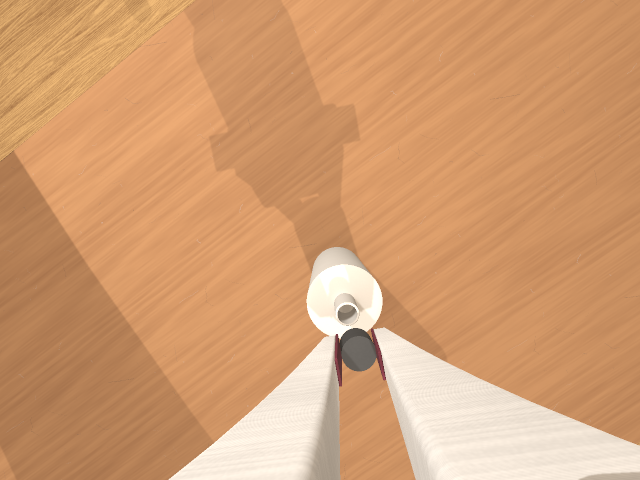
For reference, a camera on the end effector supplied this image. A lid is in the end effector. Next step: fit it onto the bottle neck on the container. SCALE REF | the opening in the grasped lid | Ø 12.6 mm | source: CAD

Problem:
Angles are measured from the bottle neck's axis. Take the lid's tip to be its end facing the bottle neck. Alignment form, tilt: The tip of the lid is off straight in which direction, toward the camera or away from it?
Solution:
The tip is off straight by 5° away from the camera.

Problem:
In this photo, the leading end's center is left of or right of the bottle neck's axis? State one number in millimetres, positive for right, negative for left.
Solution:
0.5

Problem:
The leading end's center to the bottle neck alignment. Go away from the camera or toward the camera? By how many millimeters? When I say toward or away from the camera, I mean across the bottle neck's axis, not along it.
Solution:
Toward, 14.1 mm

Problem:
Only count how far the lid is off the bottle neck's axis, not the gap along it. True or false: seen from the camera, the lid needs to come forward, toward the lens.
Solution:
True
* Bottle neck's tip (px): [347, 314]
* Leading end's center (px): [355, 343]
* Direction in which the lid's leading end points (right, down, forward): [0.00, 0.01, 1.00]
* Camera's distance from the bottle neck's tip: 14.6 cm
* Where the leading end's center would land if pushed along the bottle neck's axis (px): [355, 341]
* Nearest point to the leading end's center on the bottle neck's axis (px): [347, 315]
